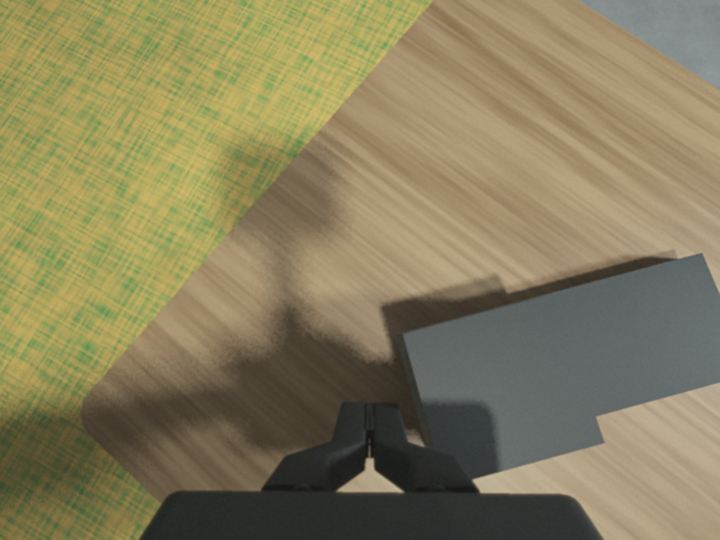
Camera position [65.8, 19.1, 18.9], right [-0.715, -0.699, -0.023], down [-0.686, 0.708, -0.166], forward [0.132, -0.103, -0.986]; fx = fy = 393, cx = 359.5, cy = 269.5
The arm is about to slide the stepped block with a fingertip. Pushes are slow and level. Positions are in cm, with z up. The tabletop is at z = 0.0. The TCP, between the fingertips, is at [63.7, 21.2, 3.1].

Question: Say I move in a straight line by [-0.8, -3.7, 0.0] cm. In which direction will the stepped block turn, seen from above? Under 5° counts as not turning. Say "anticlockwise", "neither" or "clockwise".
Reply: clockwise

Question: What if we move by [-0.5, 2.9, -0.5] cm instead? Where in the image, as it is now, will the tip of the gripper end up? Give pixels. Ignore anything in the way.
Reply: [325, 478]

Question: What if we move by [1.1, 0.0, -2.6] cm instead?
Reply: [351, 386]
